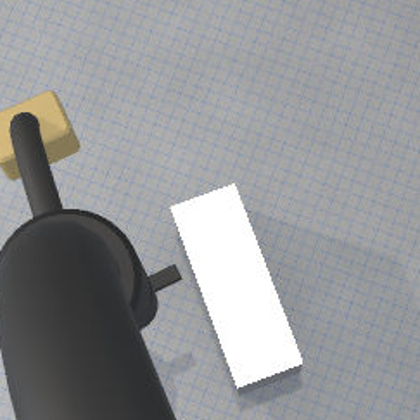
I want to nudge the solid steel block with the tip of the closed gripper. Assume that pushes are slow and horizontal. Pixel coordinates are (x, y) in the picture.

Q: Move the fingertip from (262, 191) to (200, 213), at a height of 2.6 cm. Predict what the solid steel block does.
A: It slides, and turns counterclockwise by about 25° (seen from above).

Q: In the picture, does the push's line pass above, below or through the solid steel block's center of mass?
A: Above it

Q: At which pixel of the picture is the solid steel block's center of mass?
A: (236, 291)

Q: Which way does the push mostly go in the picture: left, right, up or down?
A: left
